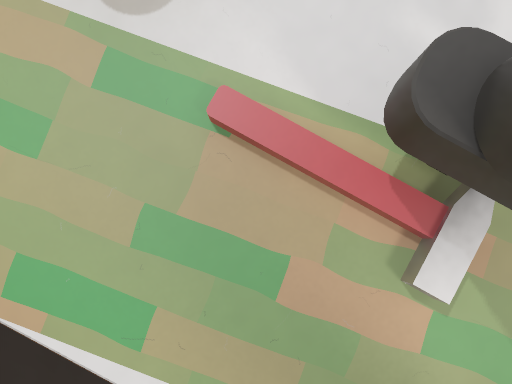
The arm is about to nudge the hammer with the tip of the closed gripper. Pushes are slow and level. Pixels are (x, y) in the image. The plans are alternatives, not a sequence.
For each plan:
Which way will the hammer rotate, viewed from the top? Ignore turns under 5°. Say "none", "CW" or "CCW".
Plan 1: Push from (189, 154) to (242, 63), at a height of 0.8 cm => CW
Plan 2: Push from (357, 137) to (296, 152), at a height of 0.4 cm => CCW
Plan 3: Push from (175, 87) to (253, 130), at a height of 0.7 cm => none
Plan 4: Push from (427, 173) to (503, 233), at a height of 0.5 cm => CW
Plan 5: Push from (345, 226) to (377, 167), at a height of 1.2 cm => CW
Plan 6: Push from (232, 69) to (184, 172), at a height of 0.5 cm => CCW
